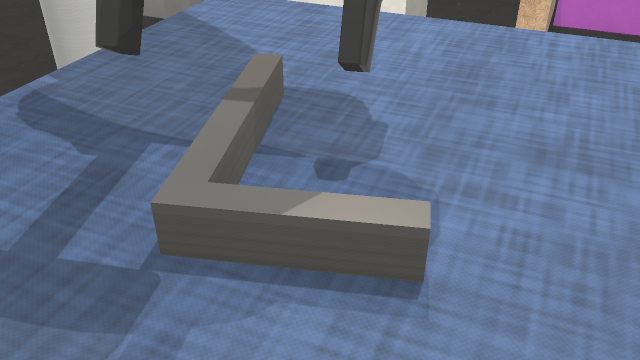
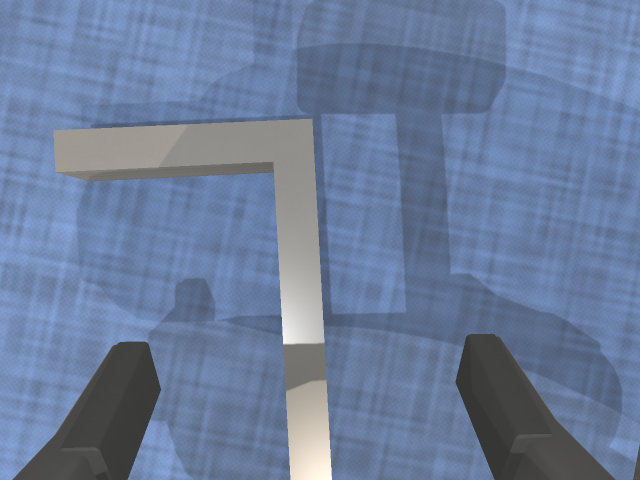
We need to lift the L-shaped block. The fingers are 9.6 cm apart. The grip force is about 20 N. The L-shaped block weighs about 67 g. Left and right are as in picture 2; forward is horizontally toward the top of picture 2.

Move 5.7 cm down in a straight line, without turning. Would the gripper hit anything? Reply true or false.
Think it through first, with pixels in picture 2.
Path of the gripper's tip: [309, 362] to [308, 325]
Height above the table: 4.2 cm to -1.5 cm
After 3.7 cm, a finger hits the table at [426, 352].
Answer: true
